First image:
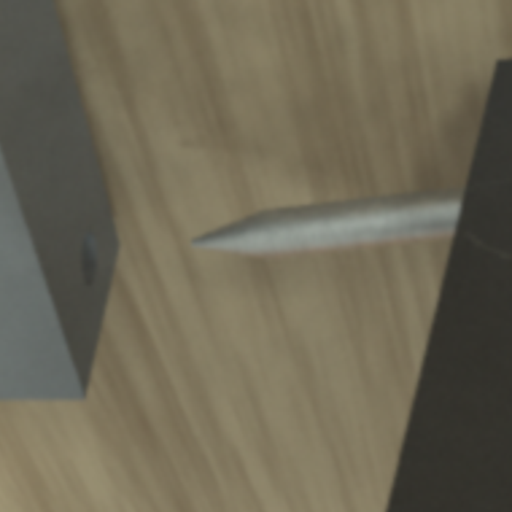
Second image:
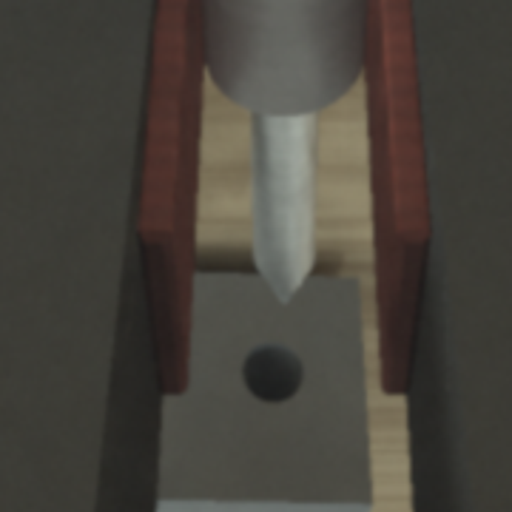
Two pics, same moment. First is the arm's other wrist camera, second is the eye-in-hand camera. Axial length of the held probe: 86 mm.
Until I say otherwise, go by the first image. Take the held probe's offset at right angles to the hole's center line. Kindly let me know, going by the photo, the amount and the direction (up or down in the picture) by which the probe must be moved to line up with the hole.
Down, 1.3 mm
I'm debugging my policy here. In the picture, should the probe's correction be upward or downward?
Downward
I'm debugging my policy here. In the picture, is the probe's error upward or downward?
Upward
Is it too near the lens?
No
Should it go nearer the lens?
Yes
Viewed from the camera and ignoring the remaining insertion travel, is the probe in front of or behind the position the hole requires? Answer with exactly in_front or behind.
behind
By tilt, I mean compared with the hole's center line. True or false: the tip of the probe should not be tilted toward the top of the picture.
False
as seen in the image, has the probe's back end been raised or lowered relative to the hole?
it's been raised.
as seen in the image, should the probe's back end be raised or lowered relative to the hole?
it should be lowered.
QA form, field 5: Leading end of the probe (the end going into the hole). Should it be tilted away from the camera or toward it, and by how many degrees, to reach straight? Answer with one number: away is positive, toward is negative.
-4°
